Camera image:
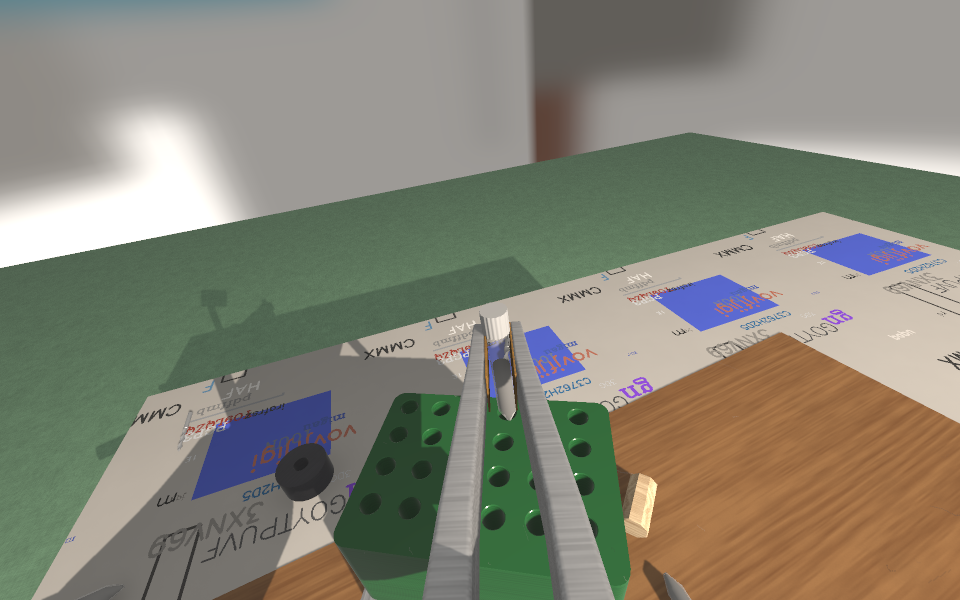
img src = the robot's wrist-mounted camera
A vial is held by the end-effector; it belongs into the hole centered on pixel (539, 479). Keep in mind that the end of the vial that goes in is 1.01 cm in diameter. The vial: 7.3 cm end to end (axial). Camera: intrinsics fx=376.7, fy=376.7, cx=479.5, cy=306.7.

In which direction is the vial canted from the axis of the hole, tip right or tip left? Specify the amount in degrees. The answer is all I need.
right, 2°

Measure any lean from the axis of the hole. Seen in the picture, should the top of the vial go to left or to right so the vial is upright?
right

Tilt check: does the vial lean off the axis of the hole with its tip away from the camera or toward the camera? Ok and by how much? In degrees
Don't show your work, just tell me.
0°

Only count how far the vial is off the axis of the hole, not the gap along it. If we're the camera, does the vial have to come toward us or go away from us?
toward us

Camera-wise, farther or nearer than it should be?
Farther
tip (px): [509, 418]
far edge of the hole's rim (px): [538, 469]
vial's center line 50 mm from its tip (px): [498, 349]
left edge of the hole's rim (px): [528, 480]
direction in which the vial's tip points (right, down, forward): [0.14, 0.82, 0.55]
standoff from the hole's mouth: 14 mm
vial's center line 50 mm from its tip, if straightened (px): [502, 348]
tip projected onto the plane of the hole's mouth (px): [510, 434]
